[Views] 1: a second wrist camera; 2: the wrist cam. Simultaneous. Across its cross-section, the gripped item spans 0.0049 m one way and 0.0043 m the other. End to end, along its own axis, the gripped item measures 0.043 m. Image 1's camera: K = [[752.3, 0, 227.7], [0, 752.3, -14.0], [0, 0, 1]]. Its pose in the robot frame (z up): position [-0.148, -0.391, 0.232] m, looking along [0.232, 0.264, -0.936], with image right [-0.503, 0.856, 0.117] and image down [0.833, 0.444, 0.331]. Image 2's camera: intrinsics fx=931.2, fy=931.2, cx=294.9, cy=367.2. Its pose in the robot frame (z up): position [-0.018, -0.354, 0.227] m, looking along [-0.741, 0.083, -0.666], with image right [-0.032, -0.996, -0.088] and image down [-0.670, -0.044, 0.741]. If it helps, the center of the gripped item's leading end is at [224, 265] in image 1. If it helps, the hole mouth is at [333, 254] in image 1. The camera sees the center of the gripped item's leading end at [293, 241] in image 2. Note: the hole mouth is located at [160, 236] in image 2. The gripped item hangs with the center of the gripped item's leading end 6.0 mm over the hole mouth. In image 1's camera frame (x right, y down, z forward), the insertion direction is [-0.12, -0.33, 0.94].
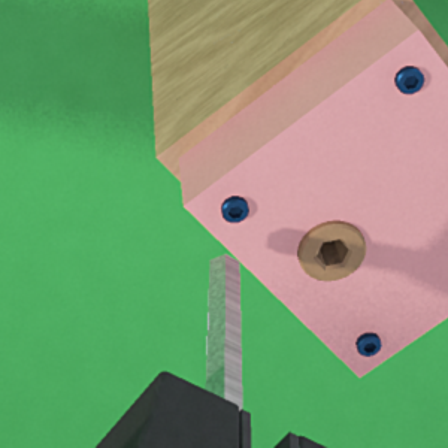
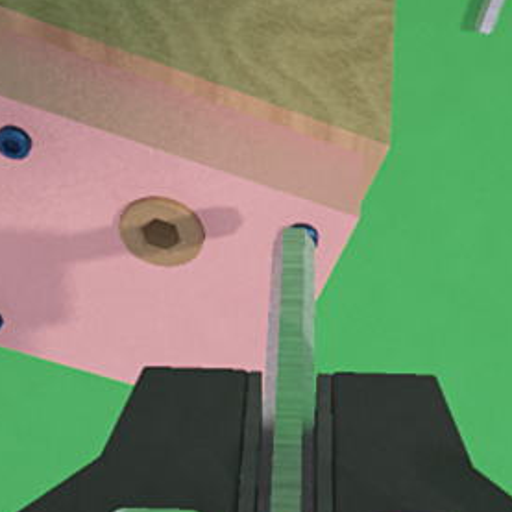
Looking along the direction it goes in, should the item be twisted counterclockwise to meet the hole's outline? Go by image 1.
No.
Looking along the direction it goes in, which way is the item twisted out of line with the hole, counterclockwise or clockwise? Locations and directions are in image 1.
It's twisted 18° counterclockwise out of line.
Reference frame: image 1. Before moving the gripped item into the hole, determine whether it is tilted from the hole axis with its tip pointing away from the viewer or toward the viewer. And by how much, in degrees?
1 degree toward
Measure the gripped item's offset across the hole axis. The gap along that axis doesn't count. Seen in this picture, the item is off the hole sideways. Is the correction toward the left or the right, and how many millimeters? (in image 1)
Toward the right, 16.2 mm
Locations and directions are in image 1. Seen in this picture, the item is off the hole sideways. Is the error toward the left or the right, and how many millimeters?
Toward the left, 16.2 mm
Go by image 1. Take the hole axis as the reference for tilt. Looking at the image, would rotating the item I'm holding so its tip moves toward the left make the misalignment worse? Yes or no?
No
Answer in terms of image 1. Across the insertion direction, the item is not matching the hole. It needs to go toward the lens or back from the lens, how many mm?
Back from the lens, 8.7 mm.
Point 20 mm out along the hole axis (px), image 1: [371, 355]
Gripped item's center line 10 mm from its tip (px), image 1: [224, 320]
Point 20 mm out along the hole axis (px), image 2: [127, 351]
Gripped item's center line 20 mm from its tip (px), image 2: [290, 354]
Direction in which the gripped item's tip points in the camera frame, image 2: [0.02, -0.67, 0.74]
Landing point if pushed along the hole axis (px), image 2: [298, 209]
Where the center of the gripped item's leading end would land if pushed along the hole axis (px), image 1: [219, 238]
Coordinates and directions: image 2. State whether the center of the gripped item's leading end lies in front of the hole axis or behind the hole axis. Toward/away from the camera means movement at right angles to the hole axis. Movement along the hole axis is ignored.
In front
